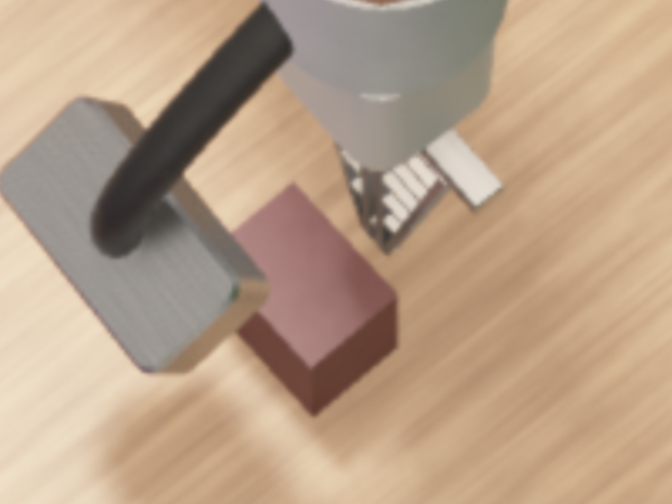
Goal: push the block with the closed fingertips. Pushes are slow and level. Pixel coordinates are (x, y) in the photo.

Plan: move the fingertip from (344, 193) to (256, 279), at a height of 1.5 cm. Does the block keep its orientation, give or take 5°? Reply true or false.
false
